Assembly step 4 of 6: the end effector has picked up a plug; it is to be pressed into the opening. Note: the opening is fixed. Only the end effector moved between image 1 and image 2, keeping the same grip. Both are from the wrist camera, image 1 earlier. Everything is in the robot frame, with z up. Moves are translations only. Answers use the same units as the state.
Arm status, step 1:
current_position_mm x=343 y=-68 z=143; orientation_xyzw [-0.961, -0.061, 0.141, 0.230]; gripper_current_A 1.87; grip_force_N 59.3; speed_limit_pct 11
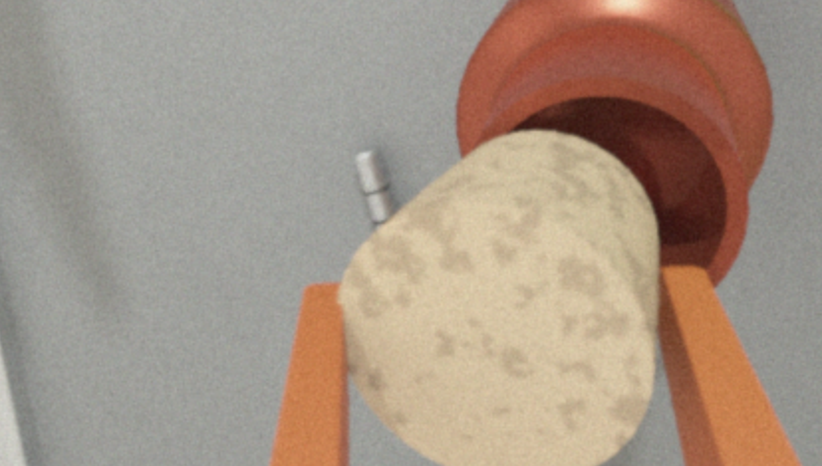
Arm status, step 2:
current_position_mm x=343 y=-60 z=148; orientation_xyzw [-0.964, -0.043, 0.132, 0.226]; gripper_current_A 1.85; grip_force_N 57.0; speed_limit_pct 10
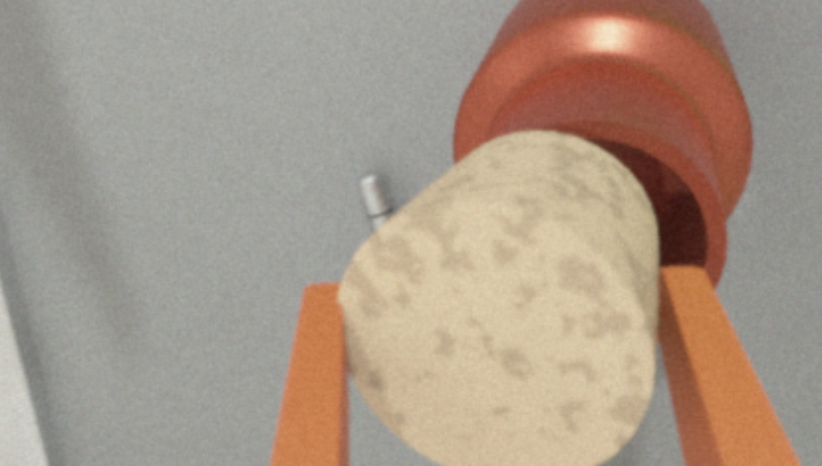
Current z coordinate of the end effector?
148 mm

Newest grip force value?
57.0 N

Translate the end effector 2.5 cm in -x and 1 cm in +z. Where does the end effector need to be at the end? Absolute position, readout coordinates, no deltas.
x=318 y=-60 z=158
